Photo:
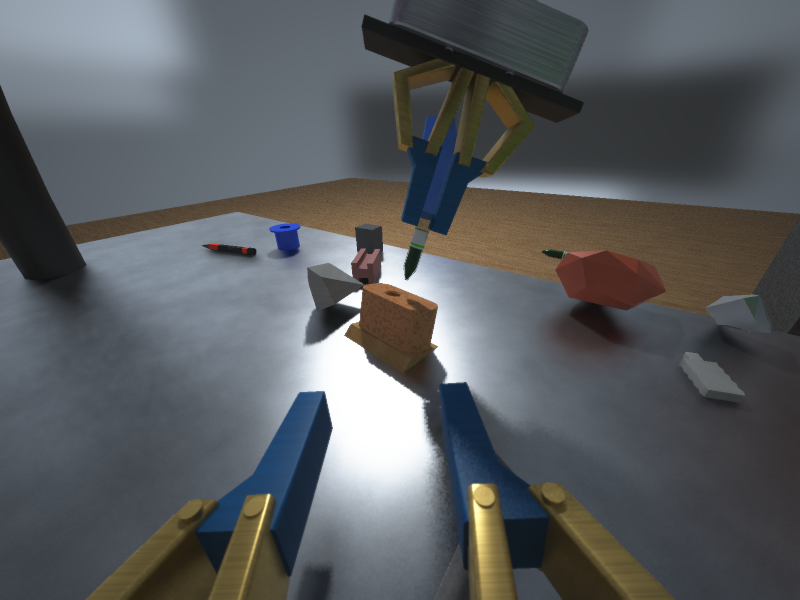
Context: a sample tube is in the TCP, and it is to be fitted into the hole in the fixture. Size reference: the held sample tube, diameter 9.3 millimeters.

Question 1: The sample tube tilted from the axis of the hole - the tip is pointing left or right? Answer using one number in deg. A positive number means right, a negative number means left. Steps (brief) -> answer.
Tip at (406, 279)
30 mm back along its center line: (420, 236)
If it were straight, that would be at (413, 235)
The difference has a component of 7.2 px right
At about 1.54 px/mm, that's 7.2 / 1.54 = 4.7 mm
Its back end leans asin(4.7 / 30) = 9° that way, so its tip points left
Answer: -9
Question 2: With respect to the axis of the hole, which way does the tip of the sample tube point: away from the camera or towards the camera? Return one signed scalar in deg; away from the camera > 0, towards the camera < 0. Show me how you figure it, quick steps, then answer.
If it were straight, the sample tube would be seen about 75° from end-on
It's seen about 77° from end-on
Its back end leans 77 - 75 = 2° away from the camera, so its tip points towards the camera
Answer: -2
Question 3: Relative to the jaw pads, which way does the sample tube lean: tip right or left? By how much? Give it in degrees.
0°
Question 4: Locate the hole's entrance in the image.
(393, 293)
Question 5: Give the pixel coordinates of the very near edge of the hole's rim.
(392, 295)
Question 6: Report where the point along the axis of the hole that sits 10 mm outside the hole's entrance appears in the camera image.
(395, 279)
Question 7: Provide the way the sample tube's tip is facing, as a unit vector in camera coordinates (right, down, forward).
[-0.29, 0.91, 0.30]
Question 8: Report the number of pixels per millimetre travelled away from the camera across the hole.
0.4
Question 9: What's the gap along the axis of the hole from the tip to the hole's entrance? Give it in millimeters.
10.9 mm
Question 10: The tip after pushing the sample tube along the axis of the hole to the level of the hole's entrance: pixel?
(403, 294)
